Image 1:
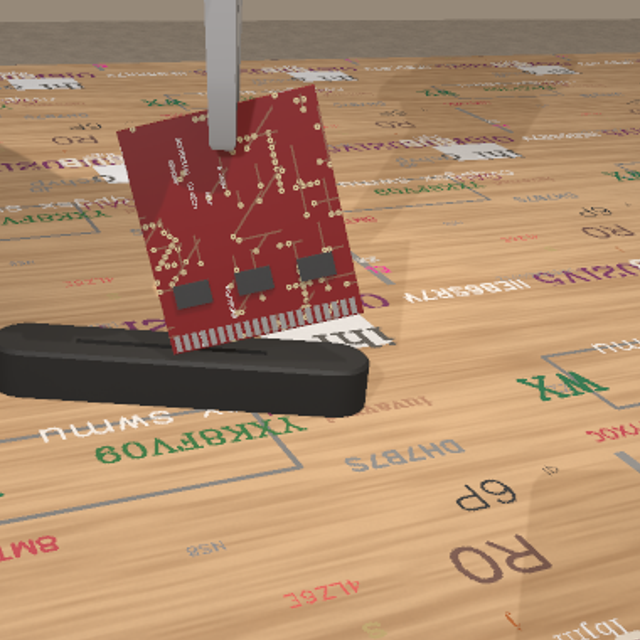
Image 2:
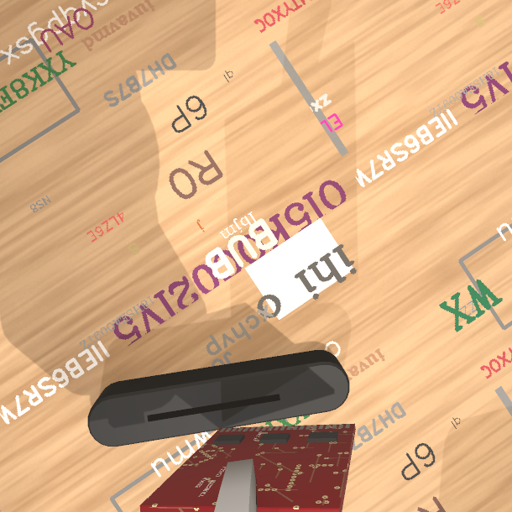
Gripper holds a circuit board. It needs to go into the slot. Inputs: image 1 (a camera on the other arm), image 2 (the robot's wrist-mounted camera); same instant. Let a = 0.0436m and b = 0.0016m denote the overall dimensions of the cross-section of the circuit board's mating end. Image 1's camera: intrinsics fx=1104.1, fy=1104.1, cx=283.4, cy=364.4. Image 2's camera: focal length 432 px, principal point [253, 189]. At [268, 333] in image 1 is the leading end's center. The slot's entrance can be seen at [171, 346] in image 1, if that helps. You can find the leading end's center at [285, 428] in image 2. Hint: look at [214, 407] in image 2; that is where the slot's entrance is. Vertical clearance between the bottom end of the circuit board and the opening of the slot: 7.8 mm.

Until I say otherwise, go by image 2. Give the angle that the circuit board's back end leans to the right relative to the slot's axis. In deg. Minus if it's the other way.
-18
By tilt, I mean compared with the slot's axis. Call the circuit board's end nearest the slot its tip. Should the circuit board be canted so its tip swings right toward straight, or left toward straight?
Left
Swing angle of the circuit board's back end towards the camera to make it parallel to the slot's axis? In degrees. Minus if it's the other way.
-12
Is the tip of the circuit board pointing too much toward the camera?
No
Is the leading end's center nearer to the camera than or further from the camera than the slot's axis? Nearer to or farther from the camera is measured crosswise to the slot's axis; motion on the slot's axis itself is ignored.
further
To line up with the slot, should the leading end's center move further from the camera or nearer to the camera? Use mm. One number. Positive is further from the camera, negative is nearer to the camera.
-4.4
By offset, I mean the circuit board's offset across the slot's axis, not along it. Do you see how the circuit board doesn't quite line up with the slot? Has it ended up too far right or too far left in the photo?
It's ended up too far right.
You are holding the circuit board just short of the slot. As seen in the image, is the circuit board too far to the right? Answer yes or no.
Yes
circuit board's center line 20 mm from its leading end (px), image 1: [247, 246]
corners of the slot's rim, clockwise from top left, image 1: [77, 338], [267, 351], [266, 355], [75, 342]
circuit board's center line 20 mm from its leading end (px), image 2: [269, 453]
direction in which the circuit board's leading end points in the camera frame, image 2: [0.28, 0.18, 0.94]
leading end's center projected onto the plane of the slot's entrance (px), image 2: [282, 415]
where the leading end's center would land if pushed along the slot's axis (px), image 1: [266, 365]
